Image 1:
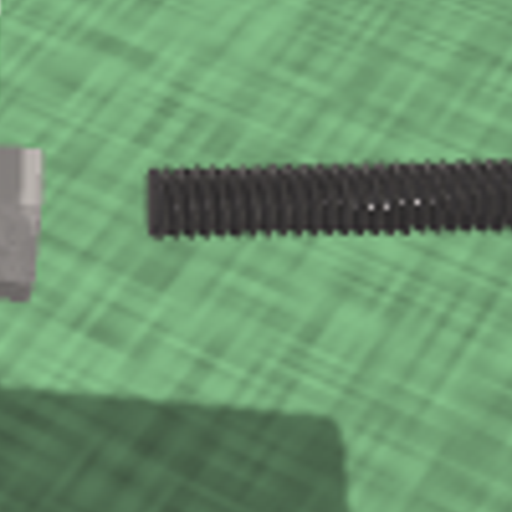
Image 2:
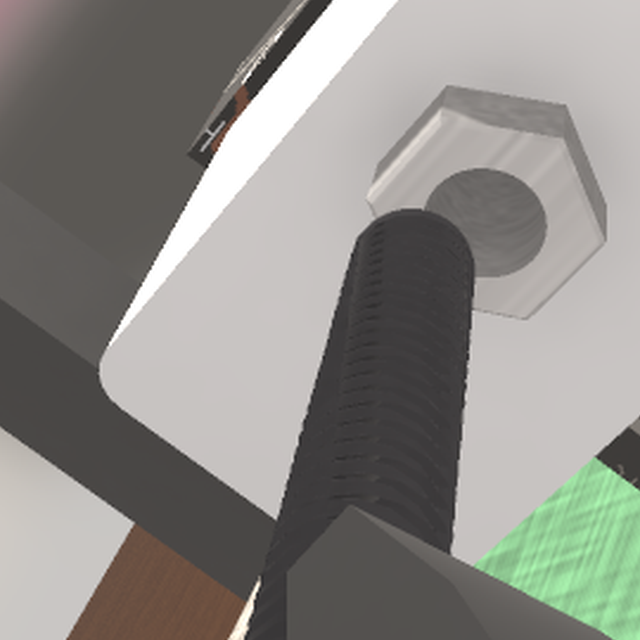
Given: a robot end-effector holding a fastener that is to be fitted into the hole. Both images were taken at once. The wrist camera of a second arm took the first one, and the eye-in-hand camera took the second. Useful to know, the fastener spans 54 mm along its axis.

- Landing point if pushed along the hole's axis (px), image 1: [41, 194]

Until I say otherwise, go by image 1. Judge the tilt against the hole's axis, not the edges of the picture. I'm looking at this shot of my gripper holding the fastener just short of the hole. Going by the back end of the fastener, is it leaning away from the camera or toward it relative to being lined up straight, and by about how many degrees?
Away from the camera, 3°

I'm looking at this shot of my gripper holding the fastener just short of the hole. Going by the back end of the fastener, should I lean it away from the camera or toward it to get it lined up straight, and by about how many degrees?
Toward the camera, 3°

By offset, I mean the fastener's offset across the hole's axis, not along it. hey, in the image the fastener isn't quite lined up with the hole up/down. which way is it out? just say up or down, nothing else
up

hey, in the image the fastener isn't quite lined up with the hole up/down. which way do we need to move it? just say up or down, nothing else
down
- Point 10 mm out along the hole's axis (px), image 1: [131, 234]
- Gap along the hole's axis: 11.4 mm

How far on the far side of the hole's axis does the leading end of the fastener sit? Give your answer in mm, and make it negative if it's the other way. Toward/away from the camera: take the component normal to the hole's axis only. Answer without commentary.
-3.3
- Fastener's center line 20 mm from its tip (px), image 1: [344, 199]
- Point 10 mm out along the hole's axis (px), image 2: [472, 296]
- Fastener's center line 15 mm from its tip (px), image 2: [393, 373]
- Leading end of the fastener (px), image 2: [413, 263]
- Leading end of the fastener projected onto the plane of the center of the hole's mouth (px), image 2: [432, 183]

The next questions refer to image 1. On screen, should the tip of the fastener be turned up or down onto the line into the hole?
up
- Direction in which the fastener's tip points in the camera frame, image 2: [0.15, -0.29, 0.94]
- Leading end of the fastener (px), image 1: [150, 203]
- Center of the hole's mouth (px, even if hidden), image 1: [36, 226]
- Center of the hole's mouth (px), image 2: [484, 223]

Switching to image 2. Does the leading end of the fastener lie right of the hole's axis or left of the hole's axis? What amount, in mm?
4.1 mm left

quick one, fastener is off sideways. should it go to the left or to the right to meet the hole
to the right
